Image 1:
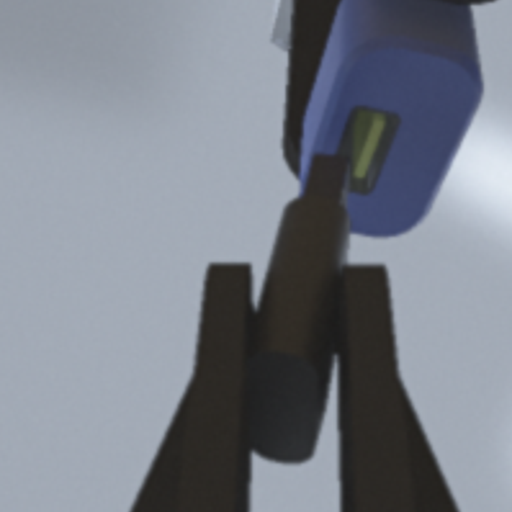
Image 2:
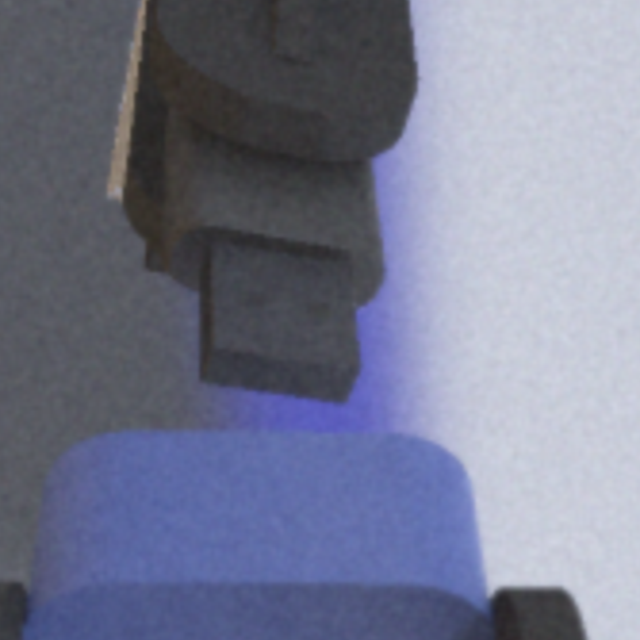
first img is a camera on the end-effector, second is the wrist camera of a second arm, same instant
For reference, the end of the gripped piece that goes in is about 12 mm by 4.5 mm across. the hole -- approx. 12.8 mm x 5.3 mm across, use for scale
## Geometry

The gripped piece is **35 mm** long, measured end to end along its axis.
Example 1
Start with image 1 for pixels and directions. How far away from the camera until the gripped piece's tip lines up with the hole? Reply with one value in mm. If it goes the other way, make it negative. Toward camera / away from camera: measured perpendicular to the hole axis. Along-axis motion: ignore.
0
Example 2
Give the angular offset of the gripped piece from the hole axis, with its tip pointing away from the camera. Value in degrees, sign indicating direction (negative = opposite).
+3
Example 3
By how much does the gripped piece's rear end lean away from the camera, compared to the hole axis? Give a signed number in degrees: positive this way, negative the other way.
-3
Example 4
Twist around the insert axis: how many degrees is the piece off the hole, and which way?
13°, counterclockwise
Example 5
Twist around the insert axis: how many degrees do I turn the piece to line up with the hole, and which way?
13°, clockwise
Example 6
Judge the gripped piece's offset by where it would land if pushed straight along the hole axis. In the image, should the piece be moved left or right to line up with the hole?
Right
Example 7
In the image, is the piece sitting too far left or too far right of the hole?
Left
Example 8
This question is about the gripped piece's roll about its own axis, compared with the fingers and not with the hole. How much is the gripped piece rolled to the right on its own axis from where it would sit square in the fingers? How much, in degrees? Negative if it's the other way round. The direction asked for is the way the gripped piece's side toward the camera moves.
0
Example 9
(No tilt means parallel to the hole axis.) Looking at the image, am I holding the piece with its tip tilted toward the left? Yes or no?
No
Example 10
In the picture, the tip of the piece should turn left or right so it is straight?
left
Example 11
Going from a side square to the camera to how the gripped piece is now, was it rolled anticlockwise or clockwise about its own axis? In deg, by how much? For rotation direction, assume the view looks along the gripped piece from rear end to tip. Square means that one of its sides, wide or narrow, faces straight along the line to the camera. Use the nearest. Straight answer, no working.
8° anticlockwise
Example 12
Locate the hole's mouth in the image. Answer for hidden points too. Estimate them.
[362, 152]
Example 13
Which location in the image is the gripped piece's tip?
[330, 192]
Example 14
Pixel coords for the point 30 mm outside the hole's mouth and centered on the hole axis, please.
[361, 329]
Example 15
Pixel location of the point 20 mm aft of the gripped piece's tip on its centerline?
[304, 306]
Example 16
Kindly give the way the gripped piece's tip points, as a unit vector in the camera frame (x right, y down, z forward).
[0.18, -0.68, 0.72]
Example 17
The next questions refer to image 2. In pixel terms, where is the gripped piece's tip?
[280, 376]
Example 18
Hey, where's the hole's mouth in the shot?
[270, 485]
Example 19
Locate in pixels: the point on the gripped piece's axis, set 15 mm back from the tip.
[273, 247]
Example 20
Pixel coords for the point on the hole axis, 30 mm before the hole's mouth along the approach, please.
[267, 258]
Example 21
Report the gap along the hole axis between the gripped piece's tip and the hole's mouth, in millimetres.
8
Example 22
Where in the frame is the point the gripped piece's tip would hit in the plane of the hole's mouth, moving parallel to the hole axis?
[282, 447]
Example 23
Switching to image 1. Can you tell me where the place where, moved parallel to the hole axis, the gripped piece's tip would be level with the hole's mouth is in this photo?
[331, 150]
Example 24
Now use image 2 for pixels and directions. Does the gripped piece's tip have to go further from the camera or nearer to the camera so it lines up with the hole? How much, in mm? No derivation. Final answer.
4 mm further
